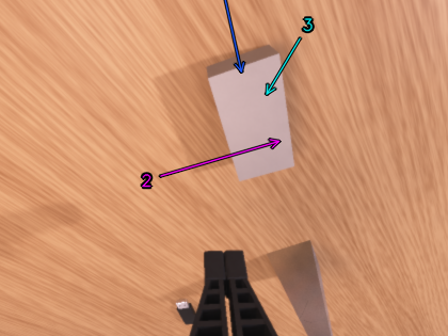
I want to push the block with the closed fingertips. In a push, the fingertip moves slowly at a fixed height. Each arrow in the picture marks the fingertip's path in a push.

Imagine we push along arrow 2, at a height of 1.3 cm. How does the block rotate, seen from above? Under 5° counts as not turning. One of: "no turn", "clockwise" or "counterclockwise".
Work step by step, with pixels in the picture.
The push goes from (160, 176) to (279, 141).
In the picture, it goes mostly right.
The center of mass is at (252, 119).
The push's line passes below the center of mass.
Pushing right, below the center of mass, turns it counterclockwise.
Answer: counterclockwise
